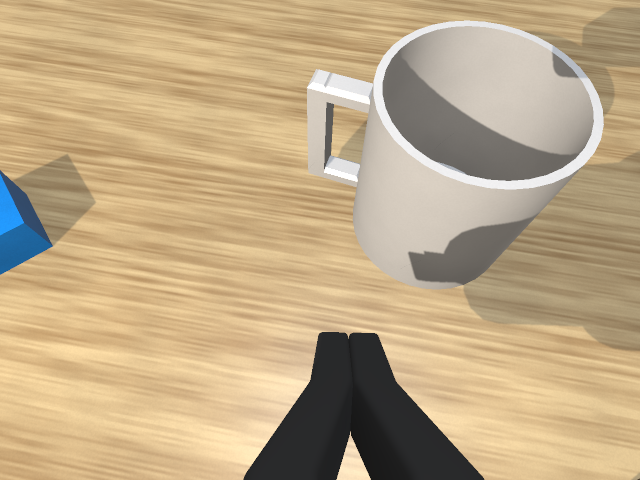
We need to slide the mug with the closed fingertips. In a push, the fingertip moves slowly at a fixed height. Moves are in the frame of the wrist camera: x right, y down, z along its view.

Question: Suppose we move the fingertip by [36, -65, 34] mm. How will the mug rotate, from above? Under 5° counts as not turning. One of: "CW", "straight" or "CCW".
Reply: straight
